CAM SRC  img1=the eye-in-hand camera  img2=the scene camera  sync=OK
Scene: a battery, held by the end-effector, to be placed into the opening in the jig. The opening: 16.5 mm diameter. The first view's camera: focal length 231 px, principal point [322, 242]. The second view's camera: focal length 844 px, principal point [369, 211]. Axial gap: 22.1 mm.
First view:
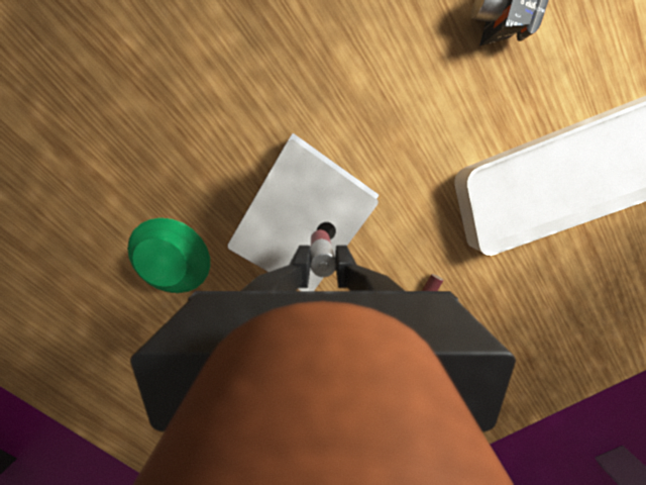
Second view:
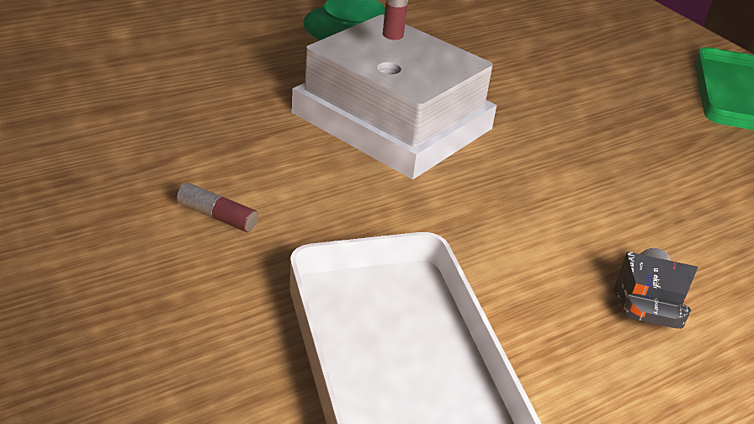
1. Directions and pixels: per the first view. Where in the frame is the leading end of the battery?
[319, 239]

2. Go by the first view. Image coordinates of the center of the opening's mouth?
[326, 231]

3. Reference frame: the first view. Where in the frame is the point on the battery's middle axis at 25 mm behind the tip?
[321, 250]

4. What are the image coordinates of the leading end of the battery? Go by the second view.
[393, 35]

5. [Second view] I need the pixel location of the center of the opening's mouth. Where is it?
[389, 68]

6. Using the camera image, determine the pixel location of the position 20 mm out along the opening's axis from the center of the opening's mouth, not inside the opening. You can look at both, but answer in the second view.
[392, 41]

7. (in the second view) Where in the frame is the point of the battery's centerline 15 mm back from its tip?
[395, 14]

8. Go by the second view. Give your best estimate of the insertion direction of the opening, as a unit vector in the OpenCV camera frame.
[-0.08, 0.79, 0.61]

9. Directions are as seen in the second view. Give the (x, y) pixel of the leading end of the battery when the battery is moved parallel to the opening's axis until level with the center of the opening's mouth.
[389, 64]

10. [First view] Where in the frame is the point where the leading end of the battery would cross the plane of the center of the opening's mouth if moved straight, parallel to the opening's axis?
[319, 231]

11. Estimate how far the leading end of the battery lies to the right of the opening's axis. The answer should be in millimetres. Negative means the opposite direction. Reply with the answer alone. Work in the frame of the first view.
-5.4

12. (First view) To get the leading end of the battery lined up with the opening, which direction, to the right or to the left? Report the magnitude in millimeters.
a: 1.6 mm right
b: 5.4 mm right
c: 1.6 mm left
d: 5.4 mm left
b

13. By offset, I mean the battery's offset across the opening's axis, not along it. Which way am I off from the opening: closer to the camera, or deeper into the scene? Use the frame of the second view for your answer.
Deeper into the scene.

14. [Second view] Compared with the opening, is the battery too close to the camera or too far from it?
Too far
